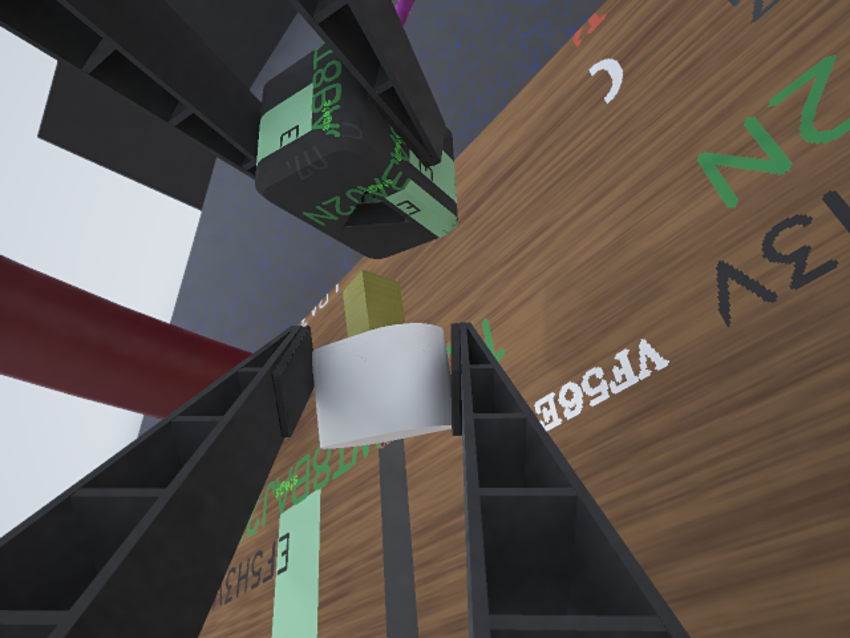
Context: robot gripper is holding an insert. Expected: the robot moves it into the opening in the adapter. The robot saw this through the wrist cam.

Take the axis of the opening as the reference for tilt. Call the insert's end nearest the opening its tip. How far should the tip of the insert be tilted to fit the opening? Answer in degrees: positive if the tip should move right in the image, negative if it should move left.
+7°

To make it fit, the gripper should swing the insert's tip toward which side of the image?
Right

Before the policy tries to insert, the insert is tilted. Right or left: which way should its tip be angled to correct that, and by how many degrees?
Right, 7 degrees

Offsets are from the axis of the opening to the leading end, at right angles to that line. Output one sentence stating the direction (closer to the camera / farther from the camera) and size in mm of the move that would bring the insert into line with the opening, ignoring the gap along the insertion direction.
Move it 2.1 mm farther from the camera.

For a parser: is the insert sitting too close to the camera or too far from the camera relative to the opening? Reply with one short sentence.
It is too close to the camera.

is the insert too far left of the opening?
yes

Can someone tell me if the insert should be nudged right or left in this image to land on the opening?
It should be nudged right.

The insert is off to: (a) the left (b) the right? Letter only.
a

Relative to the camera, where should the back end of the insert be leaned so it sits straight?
Toward the camera

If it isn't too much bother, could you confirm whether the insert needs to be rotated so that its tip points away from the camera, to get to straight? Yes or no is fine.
Yes

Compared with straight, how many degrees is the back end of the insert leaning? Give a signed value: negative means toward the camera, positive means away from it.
+5°
